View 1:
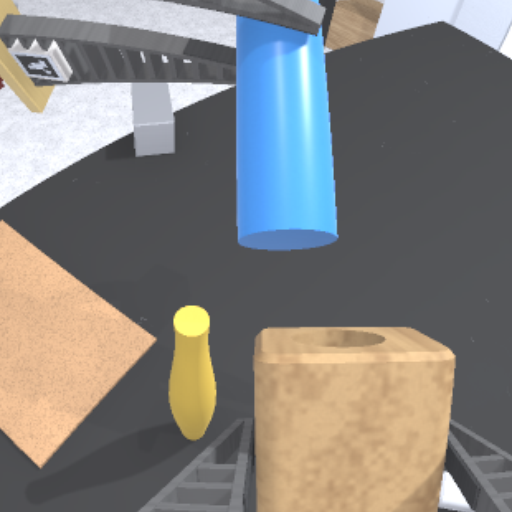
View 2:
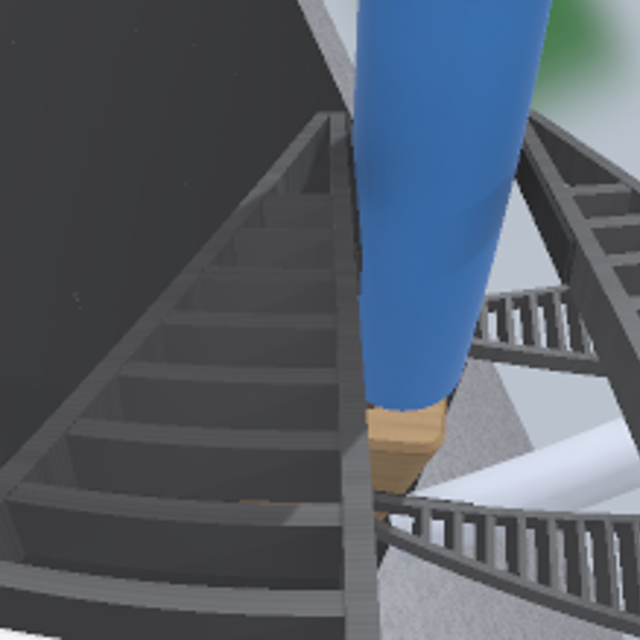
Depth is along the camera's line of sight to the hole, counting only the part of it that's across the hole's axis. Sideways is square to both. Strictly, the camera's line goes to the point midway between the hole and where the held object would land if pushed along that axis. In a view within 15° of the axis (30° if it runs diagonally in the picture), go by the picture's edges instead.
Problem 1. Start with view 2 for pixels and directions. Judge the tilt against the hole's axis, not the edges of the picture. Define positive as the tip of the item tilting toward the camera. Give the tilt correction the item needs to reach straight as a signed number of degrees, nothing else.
5
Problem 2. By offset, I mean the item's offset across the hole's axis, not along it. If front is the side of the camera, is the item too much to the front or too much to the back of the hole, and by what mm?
Too much to the front, 9.1 mm.
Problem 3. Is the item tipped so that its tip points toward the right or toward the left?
Its tip points toward the right.
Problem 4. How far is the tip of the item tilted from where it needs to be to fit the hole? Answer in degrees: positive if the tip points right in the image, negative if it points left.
+9°
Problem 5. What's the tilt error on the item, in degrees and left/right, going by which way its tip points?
9° right
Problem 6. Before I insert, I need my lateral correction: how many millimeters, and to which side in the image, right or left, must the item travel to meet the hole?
6.2 mm, left
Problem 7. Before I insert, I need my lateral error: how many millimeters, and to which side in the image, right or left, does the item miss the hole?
6.2 mm, right
